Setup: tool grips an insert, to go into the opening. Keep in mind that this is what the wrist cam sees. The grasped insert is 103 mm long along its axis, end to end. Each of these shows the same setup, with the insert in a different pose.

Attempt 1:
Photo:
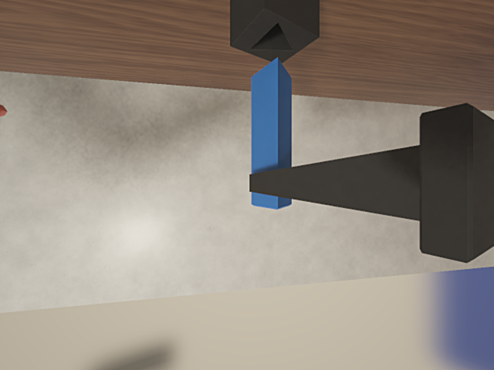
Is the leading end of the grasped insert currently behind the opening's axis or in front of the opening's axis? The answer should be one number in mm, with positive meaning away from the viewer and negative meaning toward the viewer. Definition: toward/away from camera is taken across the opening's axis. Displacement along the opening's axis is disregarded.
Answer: 0.0
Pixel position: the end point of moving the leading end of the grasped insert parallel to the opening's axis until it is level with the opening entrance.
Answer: [273, 42]
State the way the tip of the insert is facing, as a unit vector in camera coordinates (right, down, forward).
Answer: [0.00, -1.00, 0.00]

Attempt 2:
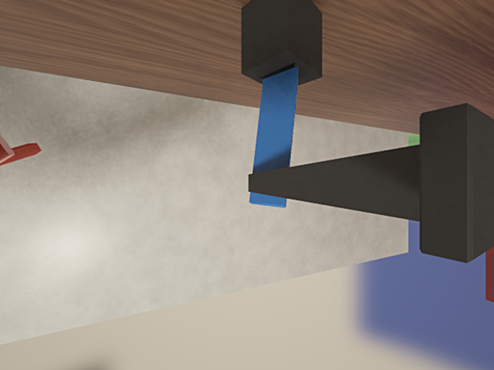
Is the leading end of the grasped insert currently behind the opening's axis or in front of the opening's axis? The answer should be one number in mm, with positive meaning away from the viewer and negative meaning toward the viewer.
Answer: -1.2
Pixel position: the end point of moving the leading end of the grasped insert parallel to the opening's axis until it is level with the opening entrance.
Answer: [286, 74]
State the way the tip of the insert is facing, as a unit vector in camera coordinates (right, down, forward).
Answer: [0.11, -0.99, 0.12]
